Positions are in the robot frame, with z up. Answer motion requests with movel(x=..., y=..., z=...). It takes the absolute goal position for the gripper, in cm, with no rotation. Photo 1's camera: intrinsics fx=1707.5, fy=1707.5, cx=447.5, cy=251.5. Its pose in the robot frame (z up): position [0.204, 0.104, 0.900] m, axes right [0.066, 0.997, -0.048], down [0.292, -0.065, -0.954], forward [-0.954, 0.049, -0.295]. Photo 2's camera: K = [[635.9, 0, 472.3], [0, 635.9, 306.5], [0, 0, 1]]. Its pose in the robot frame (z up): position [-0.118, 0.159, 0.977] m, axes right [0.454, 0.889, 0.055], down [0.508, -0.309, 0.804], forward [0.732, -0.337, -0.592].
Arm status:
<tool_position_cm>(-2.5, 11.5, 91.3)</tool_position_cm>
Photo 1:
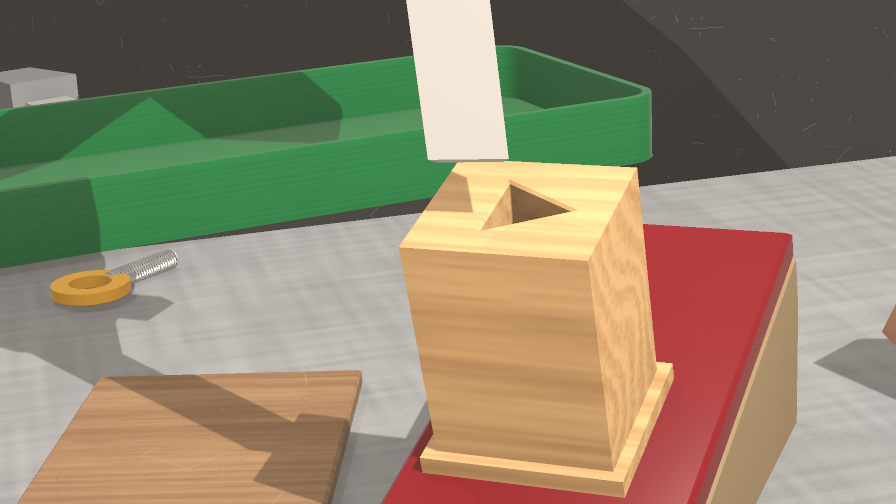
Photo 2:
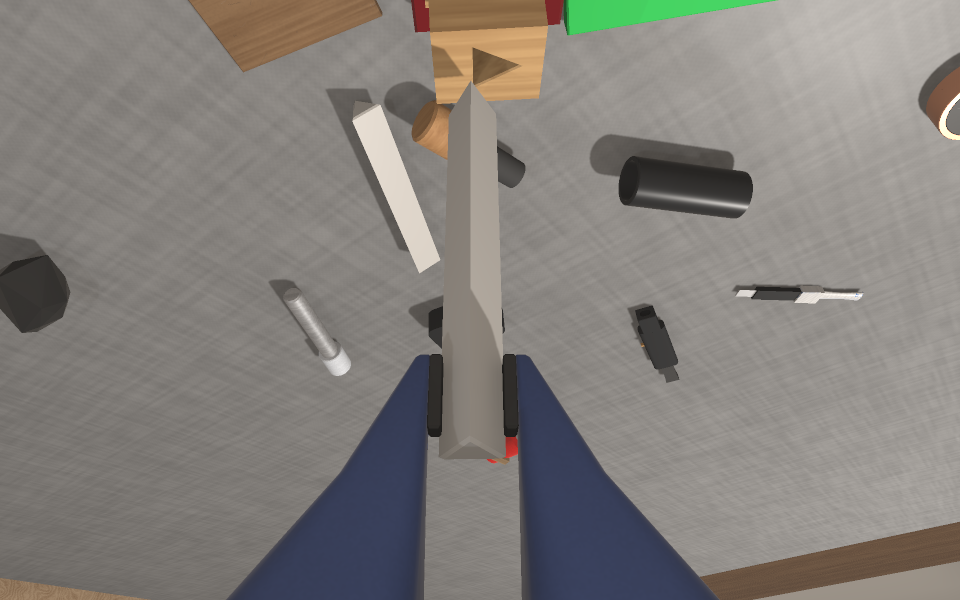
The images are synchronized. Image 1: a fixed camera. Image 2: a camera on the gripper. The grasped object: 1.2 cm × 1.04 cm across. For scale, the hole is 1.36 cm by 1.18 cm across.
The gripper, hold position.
movel(x=-2.5, y=11.5, z=91.3)
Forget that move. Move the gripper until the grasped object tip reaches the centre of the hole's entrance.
movel(x=-2.6, y=12.1, z=90.5)
